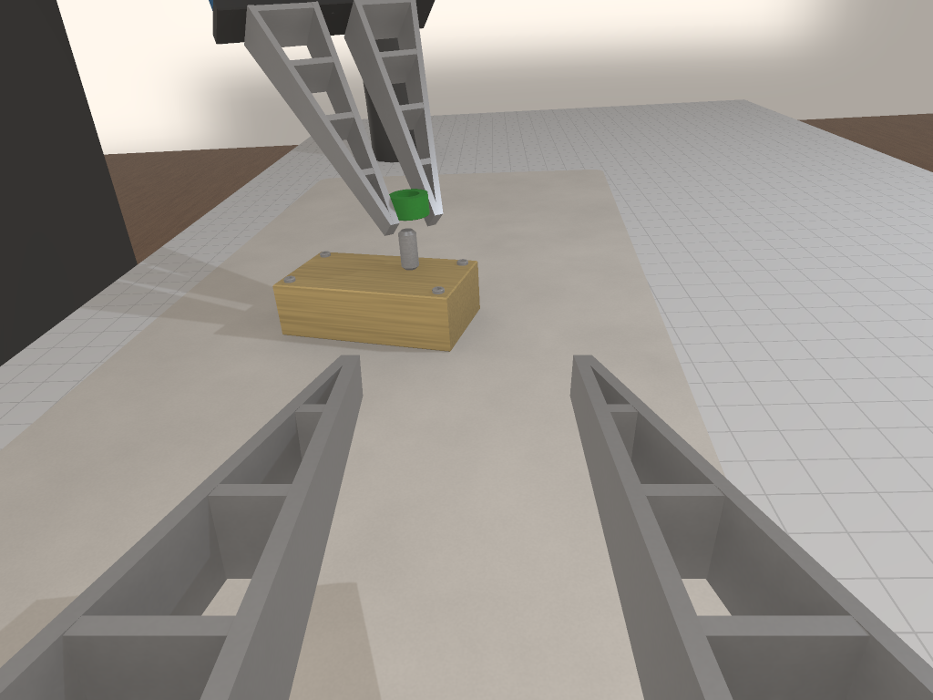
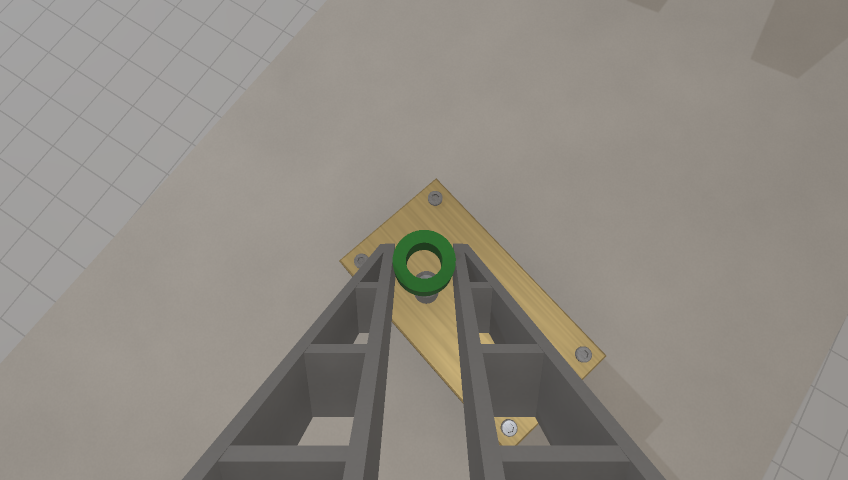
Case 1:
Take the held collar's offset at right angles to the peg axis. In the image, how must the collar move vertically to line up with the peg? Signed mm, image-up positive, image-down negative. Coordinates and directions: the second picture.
-4 mm
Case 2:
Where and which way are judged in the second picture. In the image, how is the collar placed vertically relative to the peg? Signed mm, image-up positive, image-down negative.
+4 mm
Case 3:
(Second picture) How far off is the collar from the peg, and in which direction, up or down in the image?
4 mm up
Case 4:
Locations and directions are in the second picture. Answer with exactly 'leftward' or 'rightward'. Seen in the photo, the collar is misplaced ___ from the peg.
leftward
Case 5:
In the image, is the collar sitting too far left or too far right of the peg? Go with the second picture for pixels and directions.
Left
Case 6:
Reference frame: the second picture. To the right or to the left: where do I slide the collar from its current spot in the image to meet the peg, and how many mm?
To the right, 1 mm
